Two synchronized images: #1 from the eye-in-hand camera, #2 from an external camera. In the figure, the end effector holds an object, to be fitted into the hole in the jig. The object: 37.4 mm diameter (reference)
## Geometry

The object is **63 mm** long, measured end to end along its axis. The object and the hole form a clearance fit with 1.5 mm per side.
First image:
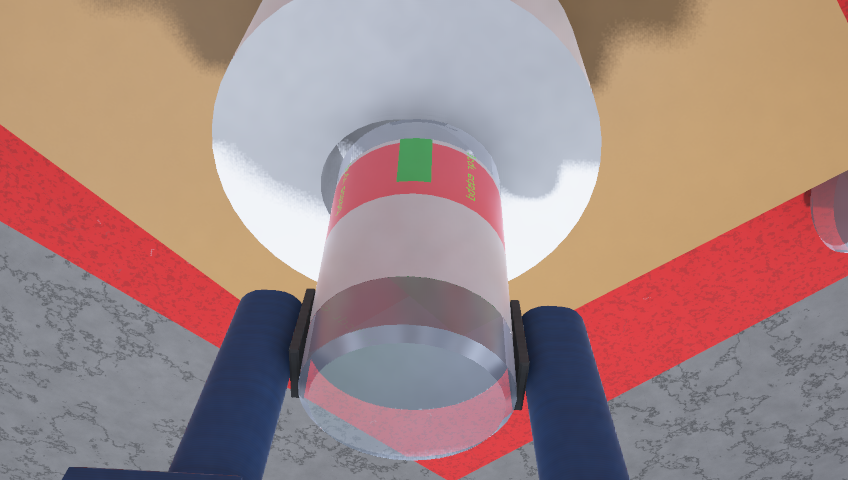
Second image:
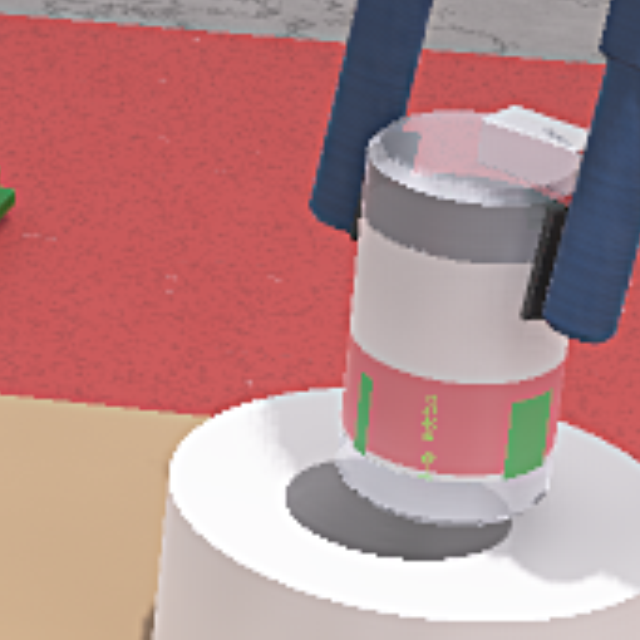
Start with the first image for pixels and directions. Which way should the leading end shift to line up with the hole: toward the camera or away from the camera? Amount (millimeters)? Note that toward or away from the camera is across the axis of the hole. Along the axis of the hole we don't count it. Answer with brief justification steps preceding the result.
The first image: leading end at (418, 182), hole at (402, 191)
The second image: leading end at (442, 480), hole at (398, 507)
Let g be the gap along the axis, d the offset away from the first image's camera, and s the offset to the right in the first image
s ≈ 3.7 mm
In the first image it looks -2.3 mm out along the axis: 0.59 g + 0.81 d - 0.01 s = -2.3
In the second image it looks 5.7 mm out along the axis: 0.9 g - 0.33 d - 0.28 s = 5.7
Solving: g = 5.1 mm, d = -6.5 mm
Final answer: away, 6.5 mm
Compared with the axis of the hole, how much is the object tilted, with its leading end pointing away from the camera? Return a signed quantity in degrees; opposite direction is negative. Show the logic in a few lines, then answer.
If it were straight, the object would be seen about 35° from end-on
It's seen about 37° from end-on
Its rear end leans 37 - 35 = 2° away from the camera, so its leading end points toward the camera
Final answer: -2
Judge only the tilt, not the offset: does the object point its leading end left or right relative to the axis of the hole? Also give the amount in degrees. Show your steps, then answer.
Leading end at (418, 182)
50 mm back along its center line: (409, 349)
If it were straight, that would be at (409, 343)
The difference has a component of 0.7 px right
At about 5.51 px/mm, that's 0.7 / 5.51 = 0.1 mm
Its rear end leans asin(0.1 / 50) = 0° that way
Final answer: 0°
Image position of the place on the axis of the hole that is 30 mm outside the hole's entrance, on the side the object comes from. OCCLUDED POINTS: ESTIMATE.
(395, 274)
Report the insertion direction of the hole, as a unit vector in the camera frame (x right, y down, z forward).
[0.03, -0.64, 0.77]
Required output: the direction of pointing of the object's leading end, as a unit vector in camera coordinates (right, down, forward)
[0.03, -0.67, 0.74]
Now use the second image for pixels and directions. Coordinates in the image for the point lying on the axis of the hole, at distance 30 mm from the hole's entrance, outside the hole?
(419, 351)
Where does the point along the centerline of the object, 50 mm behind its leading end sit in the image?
(472, 218)
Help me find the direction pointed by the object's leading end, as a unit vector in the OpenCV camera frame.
[-0.11, 0.88, 0.47]
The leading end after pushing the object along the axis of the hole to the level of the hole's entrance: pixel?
(439, 506)
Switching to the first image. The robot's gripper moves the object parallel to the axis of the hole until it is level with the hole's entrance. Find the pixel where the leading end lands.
(419, 170)
